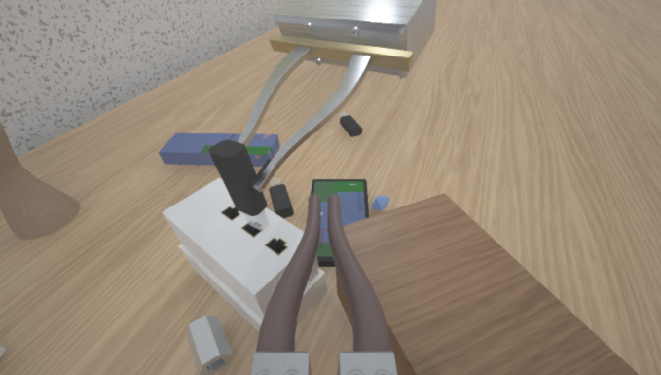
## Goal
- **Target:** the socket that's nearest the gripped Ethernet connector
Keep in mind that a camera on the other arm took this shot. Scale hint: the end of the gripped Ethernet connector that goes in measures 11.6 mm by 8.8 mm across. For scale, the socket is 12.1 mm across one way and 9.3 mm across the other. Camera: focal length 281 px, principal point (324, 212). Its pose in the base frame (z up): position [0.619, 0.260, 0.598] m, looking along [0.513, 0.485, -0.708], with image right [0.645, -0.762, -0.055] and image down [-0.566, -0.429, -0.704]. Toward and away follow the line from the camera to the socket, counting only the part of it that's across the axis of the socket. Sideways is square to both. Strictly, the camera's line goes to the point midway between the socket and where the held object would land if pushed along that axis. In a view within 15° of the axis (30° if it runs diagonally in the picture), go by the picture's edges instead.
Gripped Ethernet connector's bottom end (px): (259, 224)
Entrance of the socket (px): (252, 228)
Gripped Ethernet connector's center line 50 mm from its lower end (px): (230, 155)
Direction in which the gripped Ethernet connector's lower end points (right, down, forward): [0.14, 0.72, 0.68]
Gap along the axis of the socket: 7.8 mm
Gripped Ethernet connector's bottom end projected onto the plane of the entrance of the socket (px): (261, 232)
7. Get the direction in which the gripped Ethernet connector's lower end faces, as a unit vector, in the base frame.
[0.03, -0.08, -1.00]
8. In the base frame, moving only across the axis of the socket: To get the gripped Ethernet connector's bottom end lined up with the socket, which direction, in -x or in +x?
-x
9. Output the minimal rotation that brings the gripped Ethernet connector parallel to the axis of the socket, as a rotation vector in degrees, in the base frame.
[5, 2, 0]
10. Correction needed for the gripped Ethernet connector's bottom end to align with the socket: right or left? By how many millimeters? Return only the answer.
Left, 5.1 mm
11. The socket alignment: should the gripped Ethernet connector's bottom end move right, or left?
Left
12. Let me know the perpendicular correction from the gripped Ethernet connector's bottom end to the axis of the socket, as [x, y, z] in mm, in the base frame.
[-1.8, 7.8, 0.0]
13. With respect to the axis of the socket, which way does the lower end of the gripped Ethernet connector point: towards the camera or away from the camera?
Towards
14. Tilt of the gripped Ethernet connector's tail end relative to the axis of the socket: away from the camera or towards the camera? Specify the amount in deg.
Away, 3.5°
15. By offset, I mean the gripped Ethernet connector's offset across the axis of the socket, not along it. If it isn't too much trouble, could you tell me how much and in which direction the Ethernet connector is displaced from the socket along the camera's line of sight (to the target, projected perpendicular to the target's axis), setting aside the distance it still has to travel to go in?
6.1 mm toward the camera
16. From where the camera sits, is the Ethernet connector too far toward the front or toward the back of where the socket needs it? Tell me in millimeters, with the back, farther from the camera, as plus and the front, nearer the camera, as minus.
-6.1 mm
